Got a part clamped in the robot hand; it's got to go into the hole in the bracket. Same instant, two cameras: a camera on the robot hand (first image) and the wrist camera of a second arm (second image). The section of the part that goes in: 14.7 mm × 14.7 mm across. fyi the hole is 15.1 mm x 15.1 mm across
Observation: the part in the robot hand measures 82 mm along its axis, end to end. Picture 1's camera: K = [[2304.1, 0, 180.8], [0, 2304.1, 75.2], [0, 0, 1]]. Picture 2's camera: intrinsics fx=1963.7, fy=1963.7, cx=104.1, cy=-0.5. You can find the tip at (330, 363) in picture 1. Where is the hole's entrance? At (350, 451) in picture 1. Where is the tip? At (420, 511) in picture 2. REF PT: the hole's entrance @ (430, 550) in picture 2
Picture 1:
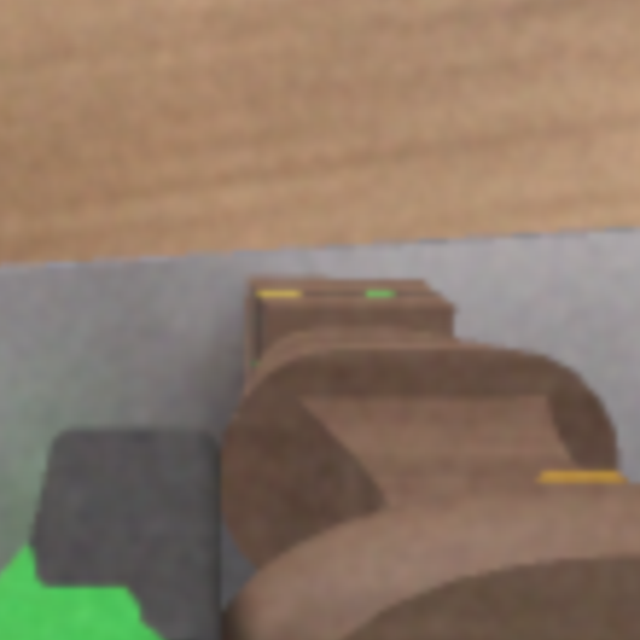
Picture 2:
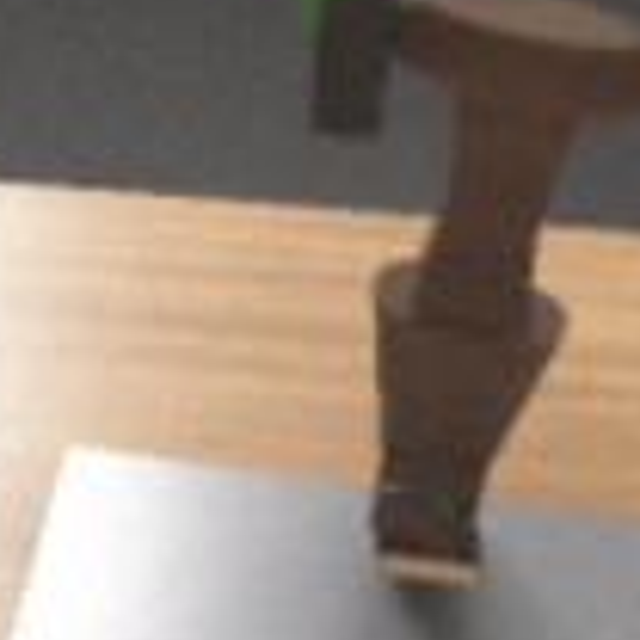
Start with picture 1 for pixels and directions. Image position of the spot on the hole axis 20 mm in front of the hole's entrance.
(374, 472)

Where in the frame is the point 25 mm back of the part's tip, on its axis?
(386, 432)

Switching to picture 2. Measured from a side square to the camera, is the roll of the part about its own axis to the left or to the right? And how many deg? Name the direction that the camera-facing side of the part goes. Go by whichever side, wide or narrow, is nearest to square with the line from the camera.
Hard to tell from this view: somewhere between 4.0 deg left and 24.0 deg right. A closer look or another angle would help.

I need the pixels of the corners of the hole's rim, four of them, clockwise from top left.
(377, 517), (479, 529), (486, 584), (378, 571)

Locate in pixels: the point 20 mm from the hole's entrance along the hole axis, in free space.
(445, 424)

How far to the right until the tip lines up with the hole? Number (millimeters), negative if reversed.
2.1

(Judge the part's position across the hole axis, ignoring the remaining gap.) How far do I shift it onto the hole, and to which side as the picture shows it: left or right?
2.1 mm to the right

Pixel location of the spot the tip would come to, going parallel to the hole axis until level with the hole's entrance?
(419, 522)

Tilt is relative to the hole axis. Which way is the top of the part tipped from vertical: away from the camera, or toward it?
toward

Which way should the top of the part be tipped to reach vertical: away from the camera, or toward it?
away

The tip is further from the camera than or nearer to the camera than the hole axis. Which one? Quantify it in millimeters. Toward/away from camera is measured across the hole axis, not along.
7.4 mm further

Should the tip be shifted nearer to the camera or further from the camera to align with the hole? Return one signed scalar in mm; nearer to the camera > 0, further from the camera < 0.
7.4

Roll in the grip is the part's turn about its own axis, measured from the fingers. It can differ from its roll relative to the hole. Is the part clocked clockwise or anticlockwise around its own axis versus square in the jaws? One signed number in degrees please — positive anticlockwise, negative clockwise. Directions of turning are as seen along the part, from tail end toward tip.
-0.9

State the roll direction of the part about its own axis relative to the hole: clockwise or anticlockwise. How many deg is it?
4.2 deg clockwise

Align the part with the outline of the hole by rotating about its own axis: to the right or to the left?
right

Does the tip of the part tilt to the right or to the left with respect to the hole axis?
left

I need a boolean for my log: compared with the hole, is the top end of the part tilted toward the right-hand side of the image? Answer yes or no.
yes

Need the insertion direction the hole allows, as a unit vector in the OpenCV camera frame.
[-0.07, 0.96, 0.26]

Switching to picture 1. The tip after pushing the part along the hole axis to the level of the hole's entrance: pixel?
(328, 362)

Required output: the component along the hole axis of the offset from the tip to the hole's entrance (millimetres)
1.9

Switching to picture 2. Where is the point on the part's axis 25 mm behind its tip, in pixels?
(453, 373)

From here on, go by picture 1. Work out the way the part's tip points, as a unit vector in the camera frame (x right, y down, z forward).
[-0.10, -0.08, 0.99]

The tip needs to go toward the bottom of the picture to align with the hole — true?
yes

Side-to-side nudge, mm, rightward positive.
1.8 mm

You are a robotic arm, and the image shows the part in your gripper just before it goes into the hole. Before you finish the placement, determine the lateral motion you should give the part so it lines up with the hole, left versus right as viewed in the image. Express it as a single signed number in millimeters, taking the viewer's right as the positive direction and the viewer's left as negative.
+1.8 mm
